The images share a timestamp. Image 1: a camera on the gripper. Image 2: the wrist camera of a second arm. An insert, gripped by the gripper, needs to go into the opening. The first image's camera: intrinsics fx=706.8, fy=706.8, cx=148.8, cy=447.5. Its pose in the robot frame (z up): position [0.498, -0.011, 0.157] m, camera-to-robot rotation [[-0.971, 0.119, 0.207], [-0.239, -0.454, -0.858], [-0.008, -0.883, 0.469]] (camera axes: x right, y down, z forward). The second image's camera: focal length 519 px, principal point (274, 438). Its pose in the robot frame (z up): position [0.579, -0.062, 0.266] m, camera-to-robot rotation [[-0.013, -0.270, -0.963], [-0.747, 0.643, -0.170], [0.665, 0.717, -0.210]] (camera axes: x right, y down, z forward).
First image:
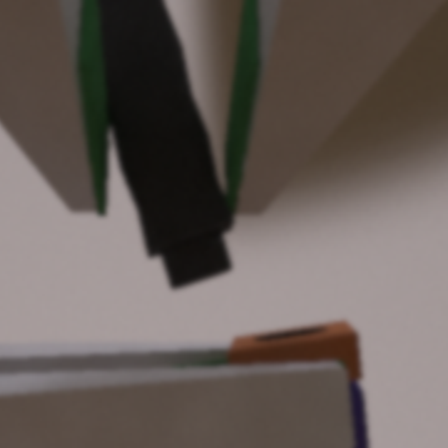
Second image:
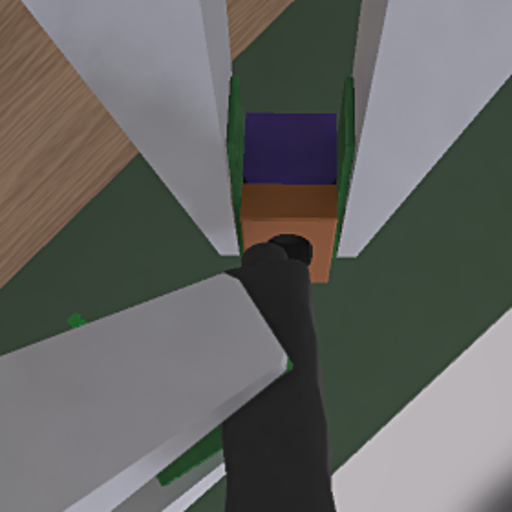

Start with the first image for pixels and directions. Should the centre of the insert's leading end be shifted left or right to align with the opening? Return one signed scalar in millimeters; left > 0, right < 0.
-12.0
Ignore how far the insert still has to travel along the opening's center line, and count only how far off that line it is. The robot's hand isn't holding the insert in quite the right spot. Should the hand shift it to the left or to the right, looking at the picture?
It should shift it to the right.
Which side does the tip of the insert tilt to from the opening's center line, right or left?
right
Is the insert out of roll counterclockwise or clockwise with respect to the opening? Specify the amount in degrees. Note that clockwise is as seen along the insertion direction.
9 degrees counterclockwise
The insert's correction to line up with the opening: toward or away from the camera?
Away
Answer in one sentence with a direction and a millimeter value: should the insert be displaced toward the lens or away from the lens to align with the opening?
It should be displaced 2.8 mm away from the lens.
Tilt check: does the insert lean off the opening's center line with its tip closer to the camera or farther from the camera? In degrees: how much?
6 degrees closer
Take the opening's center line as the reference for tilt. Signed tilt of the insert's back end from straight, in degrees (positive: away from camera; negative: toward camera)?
+6°
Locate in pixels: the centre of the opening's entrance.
(290, 334)
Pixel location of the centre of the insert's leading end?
(202, 279)
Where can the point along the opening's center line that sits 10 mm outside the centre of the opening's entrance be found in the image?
(282, 268)
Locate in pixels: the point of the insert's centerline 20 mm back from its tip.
(161, 146)
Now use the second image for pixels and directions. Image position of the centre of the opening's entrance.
(288, 254)
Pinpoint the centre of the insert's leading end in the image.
(265, 265)
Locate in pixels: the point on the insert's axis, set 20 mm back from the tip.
(273, 375)
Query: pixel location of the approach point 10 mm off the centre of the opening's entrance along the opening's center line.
(286, 303)
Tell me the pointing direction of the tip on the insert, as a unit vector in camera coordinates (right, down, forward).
[-0.06, -0.90, 0.42]
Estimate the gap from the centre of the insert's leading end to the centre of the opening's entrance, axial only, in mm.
10.4
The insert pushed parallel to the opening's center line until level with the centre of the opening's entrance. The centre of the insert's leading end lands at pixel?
(267, 209)
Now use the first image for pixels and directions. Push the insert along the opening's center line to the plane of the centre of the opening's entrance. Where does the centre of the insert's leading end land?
(212, 348)
